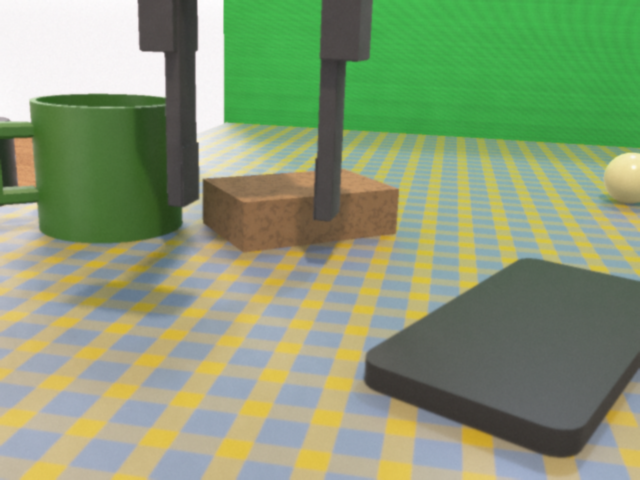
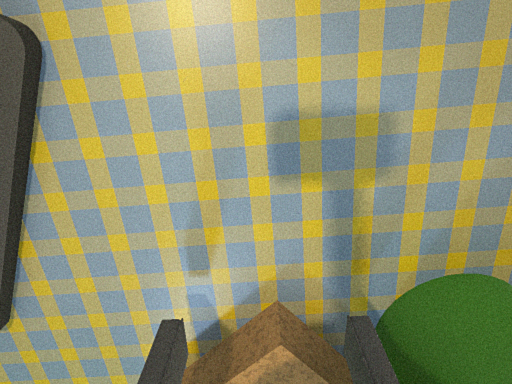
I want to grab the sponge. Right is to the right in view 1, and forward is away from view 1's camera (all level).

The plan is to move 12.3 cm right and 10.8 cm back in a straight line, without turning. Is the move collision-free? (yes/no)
yes
